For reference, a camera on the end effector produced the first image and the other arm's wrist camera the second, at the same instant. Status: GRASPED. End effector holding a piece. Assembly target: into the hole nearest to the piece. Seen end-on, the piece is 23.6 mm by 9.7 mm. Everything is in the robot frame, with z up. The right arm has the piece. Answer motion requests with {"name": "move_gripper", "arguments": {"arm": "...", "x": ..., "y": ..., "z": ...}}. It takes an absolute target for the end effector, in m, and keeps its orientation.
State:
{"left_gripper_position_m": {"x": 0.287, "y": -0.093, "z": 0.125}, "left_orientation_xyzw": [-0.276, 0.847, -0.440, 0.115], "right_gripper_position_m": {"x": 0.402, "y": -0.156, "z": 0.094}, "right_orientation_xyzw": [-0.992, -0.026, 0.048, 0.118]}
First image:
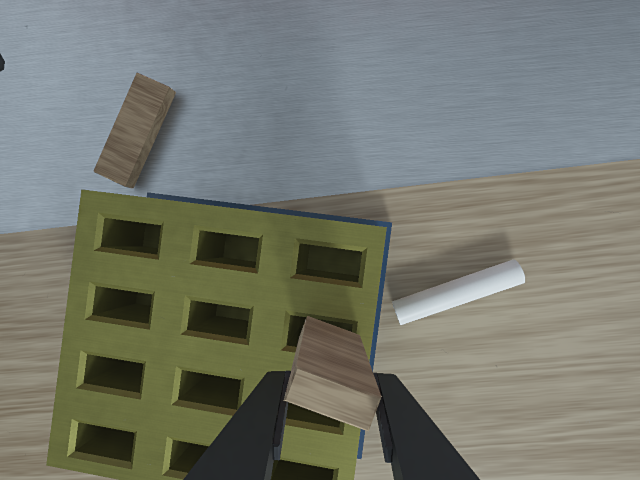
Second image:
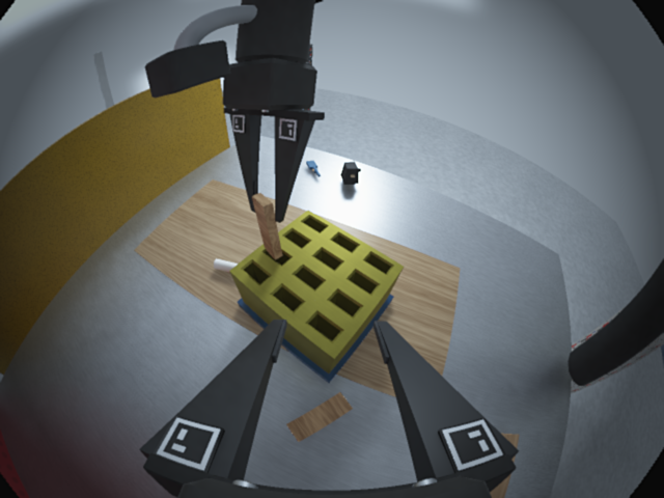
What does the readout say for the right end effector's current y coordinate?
-0.156 m
